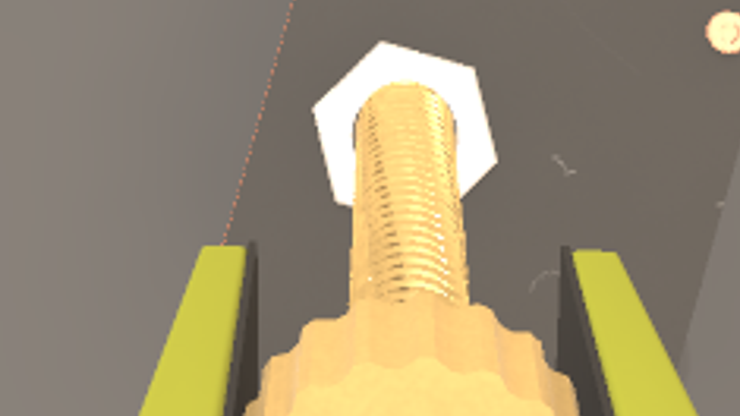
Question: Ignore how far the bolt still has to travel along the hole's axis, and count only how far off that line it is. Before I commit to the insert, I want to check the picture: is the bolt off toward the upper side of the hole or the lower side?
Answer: It's off toward the upper side in the picture.

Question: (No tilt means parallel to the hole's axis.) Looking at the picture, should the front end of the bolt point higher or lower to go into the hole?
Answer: lower
